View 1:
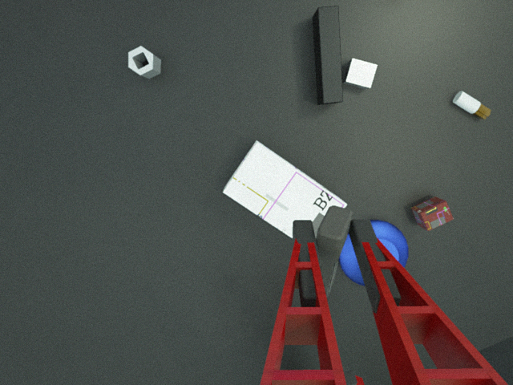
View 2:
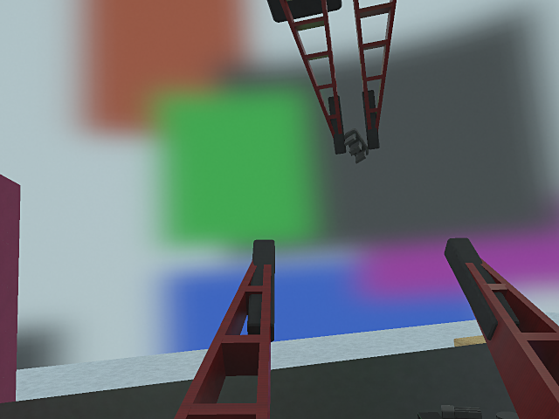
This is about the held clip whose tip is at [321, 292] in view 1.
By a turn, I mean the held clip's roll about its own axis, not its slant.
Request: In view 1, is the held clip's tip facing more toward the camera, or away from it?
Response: away
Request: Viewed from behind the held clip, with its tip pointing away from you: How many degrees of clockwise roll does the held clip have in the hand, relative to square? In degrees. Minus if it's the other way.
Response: 24
